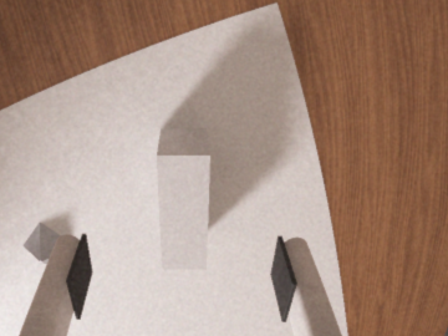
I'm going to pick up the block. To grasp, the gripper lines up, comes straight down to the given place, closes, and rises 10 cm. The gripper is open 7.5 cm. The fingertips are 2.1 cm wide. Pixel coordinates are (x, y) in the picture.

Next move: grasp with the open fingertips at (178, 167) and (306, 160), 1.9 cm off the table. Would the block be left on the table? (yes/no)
yes
